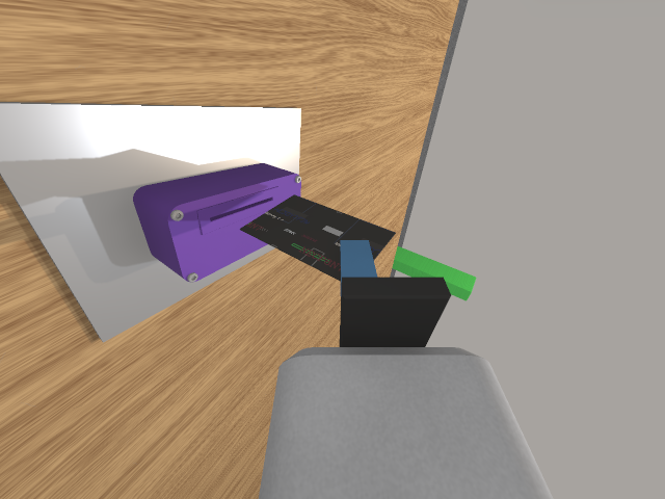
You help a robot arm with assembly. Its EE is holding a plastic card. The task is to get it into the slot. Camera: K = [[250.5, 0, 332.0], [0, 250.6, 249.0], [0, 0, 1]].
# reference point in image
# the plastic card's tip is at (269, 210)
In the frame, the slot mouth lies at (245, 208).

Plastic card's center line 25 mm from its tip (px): (295, 221)
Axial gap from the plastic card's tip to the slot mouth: 0.0181 m
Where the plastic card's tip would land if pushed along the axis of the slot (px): (252, 203)

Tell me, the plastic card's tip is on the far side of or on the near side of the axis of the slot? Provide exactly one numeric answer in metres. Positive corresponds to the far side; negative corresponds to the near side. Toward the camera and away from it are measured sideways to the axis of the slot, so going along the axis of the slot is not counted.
0.0042

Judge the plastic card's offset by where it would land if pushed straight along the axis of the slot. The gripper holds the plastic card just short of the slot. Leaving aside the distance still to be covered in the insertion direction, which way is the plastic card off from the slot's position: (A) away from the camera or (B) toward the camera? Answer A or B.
A

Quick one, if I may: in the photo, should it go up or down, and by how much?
Down, 5.6 mm

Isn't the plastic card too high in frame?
Yes

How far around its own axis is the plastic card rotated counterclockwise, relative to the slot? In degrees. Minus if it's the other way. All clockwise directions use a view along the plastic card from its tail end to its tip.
11

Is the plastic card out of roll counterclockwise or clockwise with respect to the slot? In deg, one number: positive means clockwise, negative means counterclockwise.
-11
